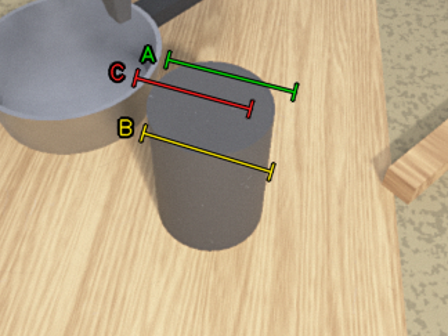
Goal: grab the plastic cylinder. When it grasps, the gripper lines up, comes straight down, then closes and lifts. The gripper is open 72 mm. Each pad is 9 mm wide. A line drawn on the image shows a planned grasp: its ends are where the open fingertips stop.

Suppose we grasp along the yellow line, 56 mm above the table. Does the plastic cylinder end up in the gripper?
Yes
